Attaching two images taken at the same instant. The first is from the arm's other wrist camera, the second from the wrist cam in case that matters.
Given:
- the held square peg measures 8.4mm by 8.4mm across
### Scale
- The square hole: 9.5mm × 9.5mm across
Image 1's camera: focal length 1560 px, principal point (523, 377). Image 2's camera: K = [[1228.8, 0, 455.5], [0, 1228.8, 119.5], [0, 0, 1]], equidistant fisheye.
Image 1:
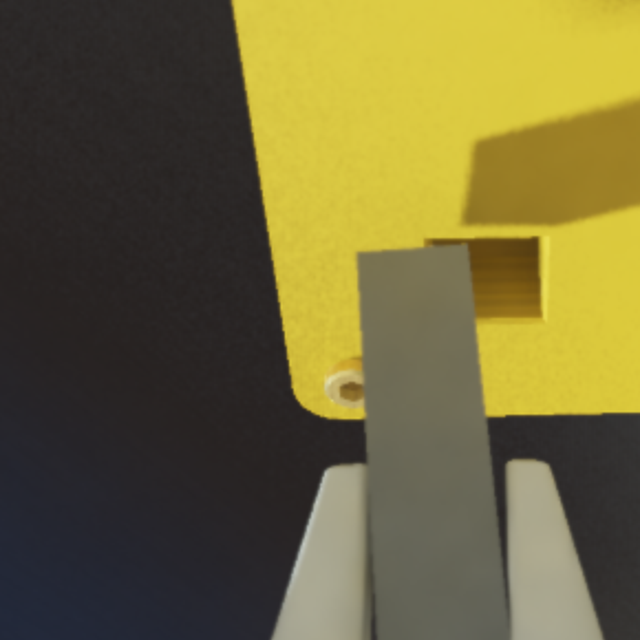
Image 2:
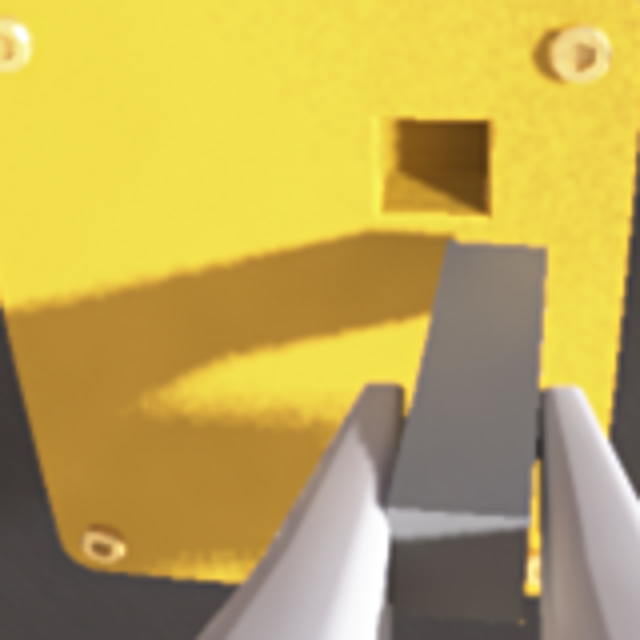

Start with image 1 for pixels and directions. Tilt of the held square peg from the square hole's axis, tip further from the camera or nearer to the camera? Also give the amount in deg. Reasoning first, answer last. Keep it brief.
If it were straight, the held square peg would be seen about 44° from end-on
It's seen about 51° from end-on
Its tail end leans 51 - 44 = 7° further from the camera, so its tip points nearer to the camera
Final answer: Nearer, 7 degrees
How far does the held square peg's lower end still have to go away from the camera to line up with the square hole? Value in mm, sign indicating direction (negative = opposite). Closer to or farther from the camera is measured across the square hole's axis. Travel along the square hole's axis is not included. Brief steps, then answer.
Image 1: tip at (414, 280), square hole at (487, 282)
Image 2: tip at (496, 286), square hole at (433, 170)
Let g be the gap along the axis, d the offset away from image 1's camera, and s the offset to the right in image 1
s ≈ -5.9 mm
In image 1 it looks -0.3 mm out along the axis: 0.7 g + 0.71 d + 0.02 s = -0.3
In image 2 it looks 9.3 mm out along the axis: 0.49 g - 0.87 d + 0.05 s = 9.3
Solving: g = 7.0 mm, d = -7.1 mm
Final answer: +7.1
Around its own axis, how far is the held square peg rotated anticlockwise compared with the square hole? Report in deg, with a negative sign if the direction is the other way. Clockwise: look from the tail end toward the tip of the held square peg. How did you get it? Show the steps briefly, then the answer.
Across its tip, its midline runs from (359, 284) to (468, 277)
Matched to the square hole, that would run from (359, 284) to (468, 277)
So it's rolled about 0°
Final answer: 0
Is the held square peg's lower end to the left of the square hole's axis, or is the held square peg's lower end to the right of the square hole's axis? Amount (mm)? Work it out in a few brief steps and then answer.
Tip at (414, 280), square hole at (487, 282)
Gap along the axis ≈ 7.0 mm
Pushed straight in, it lands at (415, 219)
Its miss has a component of 71.6 px to the left
Scale that way ≈ 12.21 px/mm
Offset = 71.6 / 12.21 = 5.9 mm
Final answer: Left, 5.9 mm
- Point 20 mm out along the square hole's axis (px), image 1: (492, 469)
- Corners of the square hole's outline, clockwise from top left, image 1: (428, 241), (544, 239), (542, 320), (432, 322)
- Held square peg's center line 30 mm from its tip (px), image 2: (465, 505)
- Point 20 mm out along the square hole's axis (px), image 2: (421, 305)
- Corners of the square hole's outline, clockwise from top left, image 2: (377, 120), (489, 122), (486, 218), (379, 215)
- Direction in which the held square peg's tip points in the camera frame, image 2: [0.09, -0.34, 0.93]
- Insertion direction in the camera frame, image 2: [0.03, -0.46, 0.89]
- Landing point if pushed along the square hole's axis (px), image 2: (496, 241)
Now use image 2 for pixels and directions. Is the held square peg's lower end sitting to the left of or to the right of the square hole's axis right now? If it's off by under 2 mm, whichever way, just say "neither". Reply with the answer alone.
Right
